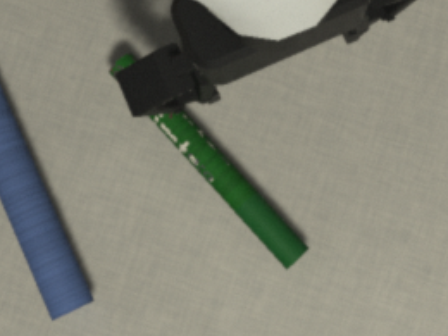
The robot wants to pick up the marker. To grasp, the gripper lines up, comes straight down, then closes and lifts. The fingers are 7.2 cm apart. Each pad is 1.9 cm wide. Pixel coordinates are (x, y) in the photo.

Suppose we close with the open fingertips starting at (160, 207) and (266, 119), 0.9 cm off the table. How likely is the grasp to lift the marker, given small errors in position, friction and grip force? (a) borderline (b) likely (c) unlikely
a
